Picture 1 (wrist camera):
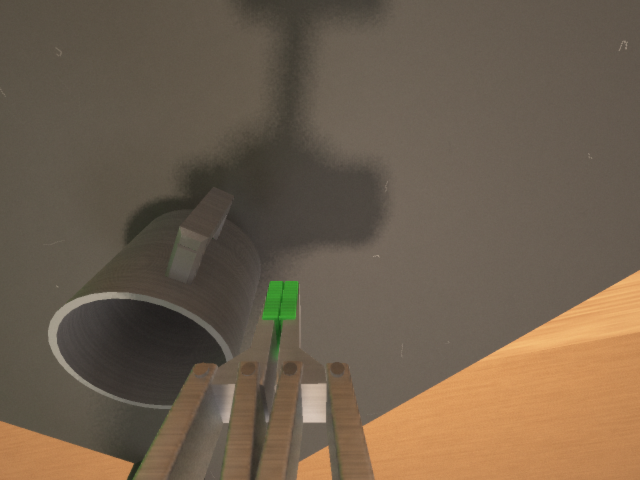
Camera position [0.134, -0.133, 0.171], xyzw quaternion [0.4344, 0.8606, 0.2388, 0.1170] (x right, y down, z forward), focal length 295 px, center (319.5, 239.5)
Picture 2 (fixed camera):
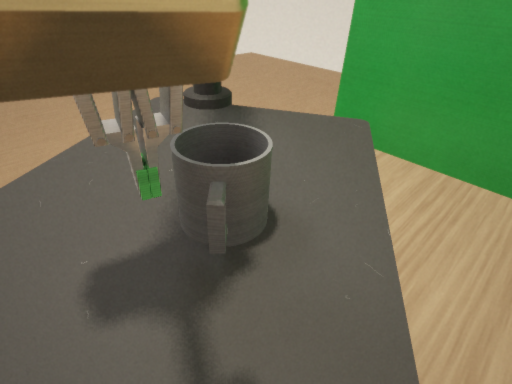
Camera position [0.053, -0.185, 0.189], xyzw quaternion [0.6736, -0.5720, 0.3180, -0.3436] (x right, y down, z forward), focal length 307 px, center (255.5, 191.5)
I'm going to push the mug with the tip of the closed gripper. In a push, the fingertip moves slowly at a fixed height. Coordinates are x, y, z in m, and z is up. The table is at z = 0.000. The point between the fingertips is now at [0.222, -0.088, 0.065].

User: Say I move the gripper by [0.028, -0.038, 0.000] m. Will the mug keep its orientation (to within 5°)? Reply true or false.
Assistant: false

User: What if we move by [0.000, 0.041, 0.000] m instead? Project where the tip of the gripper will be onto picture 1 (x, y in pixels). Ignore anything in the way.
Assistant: [351, 336]

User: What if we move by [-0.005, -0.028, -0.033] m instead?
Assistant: [253, 230]

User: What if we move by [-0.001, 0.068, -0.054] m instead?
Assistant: [374, 289]

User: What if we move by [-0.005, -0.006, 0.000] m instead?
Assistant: [281, 289]

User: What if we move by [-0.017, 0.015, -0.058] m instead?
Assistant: [328, 232]

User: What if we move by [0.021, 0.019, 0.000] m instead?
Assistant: [294, 342]

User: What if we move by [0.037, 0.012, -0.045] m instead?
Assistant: [276, 296]
